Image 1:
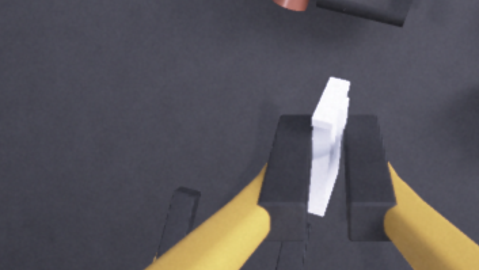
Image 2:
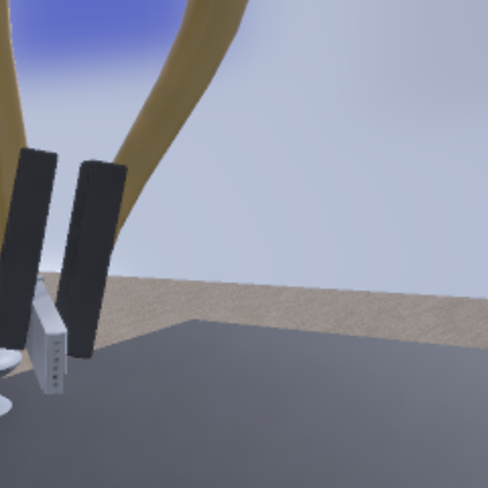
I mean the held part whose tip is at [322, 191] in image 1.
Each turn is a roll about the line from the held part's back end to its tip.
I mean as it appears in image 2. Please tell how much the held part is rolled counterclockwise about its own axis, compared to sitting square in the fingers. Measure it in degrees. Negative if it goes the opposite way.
15
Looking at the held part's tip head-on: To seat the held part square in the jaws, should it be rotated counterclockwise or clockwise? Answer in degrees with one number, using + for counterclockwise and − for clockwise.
-15
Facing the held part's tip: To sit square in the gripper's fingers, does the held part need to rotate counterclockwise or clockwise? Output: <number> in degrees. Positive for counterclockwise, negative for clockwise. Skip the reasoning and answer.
-15
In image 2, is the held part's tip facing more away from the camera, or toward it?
toward
